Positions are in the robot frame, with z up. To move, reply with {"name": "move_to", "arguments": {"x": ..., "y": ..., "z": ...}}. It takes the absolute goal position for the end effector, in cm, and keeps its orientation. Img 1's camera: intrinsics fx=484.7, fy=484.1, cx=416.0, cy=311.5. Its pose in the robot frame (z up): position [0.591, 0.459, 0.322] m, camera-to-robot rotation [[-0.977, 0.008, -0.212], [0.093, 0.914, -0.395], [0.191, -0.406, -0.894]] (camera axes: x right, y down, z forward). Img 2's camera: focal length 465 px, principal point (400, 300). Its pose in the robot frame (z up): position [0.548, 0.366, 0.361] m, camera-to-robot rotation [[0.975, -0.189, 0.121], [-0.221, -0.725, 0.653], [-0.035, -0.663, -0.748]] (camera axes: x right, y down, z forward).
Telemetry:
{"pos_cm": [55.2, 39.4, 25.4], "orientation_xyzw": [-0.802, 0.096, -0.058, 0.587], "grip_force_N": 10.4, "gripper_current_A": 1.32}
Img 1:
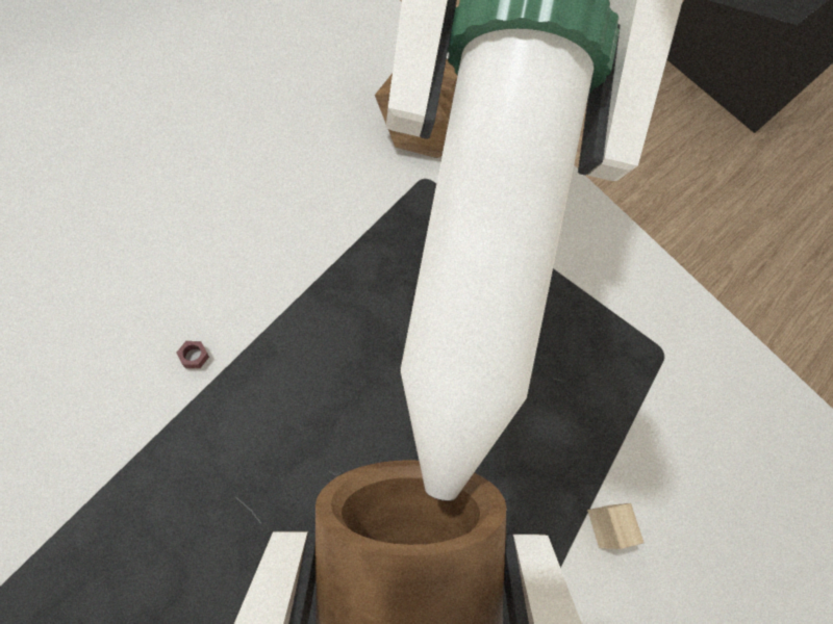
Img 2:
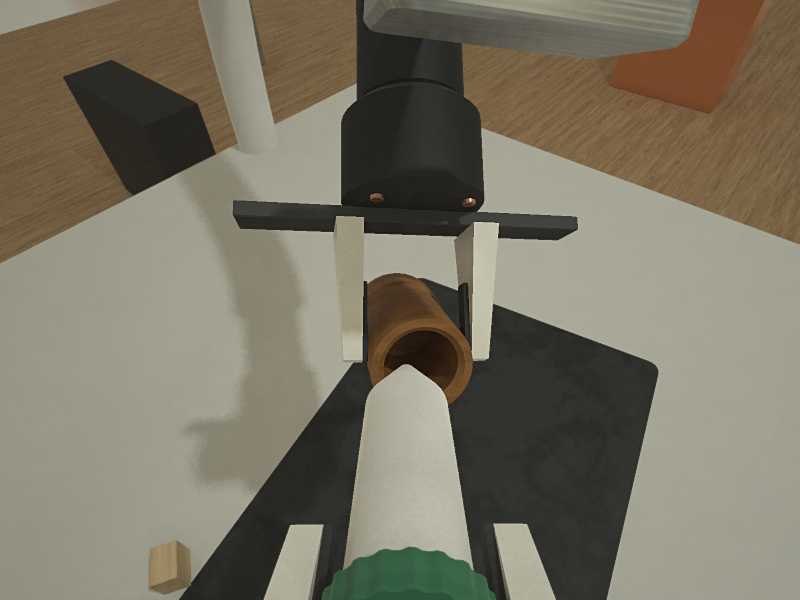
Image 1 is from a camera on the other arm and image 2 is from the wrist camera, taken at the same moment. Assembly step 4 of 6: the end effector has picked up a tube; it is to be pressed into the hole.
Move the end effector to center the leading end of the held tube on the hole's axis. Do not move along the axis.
{"name": "move_to", "arguments": {"x": 55.8, "y": 39.4, "z": 25.4}}
